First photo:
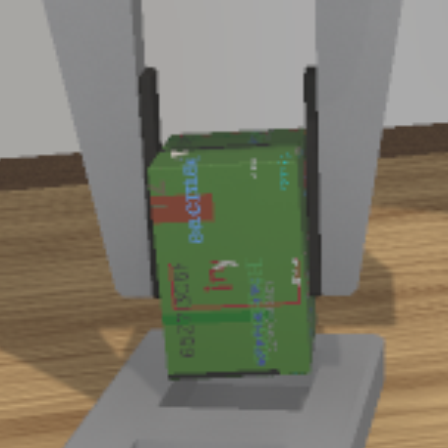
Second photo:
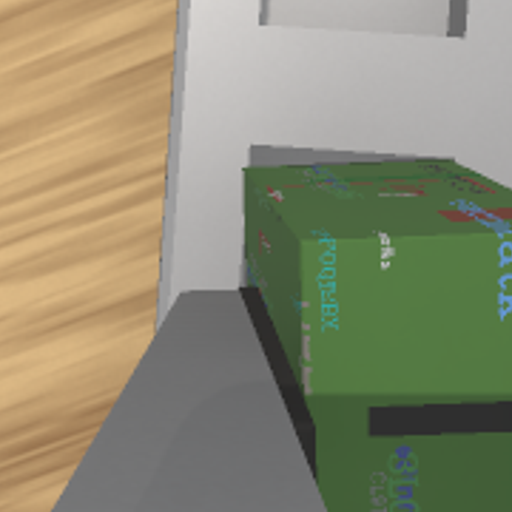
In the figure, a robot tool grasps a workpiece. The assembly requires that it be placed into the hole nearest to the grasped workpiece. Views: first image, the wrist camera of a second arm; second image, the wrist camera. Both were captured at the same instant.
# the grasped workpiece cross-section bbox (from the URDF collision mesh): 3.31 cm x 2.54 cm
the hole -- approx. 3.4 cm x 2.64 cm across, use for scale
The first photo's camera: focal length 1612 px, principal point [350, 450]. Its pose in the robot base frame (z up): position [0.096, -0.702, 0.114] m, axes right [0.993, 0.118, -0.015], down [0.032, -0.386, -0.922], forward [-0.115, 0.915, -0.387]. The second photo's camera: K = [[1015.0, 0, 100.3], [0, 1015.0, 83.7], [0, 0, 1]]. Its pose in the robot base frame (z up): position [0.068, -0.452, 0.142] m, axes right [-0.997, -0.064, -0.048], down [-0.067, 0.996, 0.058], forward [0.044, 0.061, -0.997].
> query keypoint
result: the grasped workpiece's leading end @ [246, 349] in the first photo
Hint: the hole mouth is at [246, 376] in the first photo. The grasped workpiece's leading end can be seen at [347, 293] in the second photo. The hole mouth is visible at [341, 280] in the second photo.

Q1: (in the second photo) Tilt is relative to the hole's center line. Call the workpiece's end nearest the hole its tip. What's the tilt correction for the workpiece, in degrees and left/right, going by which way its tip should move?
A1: 2° right
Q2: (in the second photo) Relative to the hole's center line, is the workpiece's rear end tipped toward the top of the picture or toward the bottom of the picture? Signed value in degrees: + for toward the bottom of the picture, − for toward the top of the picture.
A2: 2
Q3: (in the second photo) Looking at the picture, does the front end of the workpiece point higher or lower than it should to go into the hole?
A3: higher
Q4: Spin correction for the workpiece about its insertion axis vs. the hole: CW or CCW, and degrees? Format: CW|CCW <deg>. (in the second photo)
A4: CW 6
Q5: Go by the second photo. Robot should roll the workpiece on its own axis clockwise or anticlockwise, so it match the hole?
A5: clockwise
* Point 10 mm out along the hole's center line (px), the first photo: [243, 326]
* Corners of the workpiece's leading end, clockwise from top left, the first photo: [188, 327], [316, 321], [310, 374], [168, 380]
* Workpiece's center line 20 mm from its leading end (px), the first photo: [237, 246]
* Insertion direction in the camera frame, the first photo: [0.01, 0.92, 0.39]
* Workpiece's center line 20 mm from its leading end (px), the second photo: [391, 348]
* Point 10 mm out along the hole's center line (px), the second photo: [357, 301]
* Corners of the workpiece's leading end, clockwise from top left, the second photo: [242, 166], [447, 158], [451, 416], [250, 424]
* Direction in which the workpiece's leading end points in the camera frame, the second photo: [0.01, -0.09, 1.00]
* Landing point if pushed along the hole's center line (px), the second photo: [339, 282]
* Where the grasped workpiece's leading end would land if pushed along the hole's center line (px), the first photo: [247, 376]
